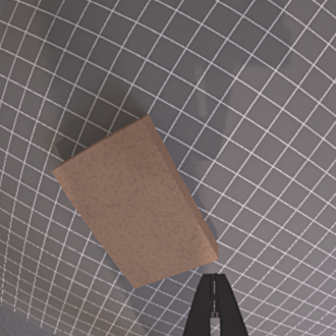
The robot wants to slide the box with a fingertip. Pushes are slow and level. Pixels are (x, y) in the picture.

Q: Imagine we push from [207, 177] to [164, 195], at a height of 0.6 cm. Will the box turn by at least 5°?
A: No
